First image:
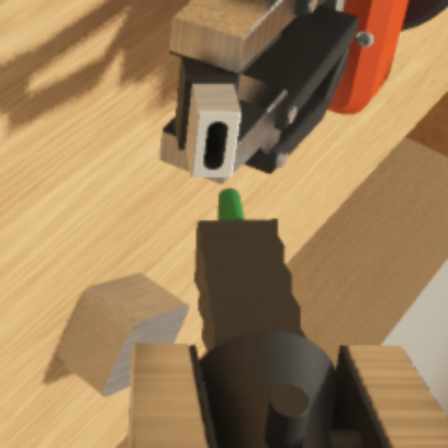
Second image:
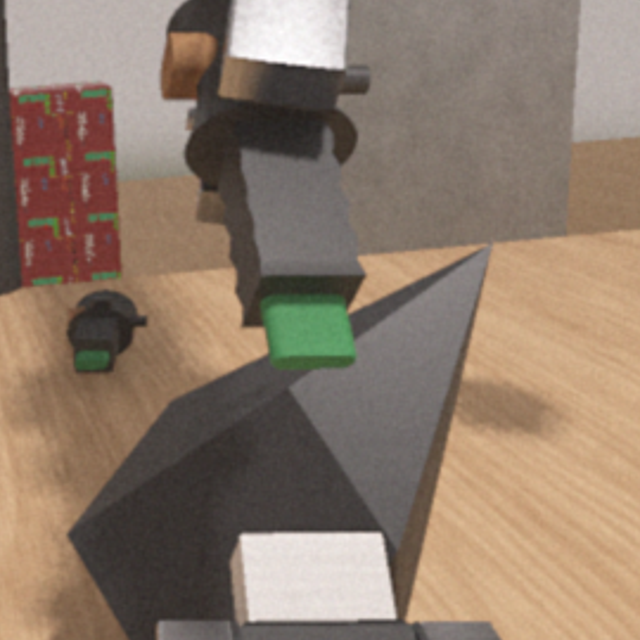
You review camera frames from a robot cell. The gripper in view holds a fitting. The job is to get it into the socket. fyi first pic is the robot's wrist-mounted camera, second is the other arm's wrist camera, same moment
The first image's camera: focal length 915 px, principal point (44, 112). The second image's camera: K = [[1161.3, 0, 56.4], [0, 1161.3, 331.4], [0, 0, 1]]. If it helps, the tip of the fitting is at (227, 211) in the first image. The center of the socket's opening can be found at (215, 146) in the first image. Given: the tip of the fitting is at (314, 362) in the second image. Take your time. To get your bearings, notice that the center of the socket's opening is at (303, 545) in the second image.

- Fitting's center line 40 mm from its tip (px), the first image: (259, 386)
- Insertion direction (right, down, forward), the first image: [0.02, -0.56, 0.83]
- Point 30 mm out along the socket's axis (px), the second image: (278, 348)
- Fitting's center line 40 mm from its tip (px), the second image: (271, 152)
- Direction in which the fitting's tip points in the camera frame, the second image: [0.06, 0.85, -0.53]
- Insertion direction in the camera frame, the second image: [0.01, 0.85, -0.52]
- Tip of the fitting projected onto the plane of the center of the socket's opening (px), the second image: (342, 550)
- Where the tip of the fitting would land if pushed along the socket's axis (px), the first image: (209, 125)
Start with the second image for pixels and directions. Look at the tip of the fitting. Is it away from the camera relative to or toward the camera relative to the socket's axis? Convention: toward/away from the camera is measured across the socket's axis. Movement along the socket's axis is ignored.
Away
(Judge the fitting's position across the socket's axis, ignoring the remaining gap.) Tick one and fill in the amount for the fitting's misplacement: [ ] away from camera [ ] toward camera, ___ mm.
Away from camera, 3 mm
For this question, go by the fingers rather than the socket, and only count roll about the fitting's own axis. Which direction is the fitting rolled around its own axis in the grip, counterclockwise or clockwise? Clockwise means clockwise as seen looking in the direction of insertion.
Counterclockwise
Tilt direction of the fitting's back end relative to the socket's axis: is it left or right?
Left
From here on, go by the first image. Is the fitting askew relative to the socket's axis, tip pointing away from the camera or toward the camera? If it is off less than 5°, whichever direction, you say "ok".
ok
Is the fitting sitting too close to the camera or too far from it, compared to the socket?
Too close
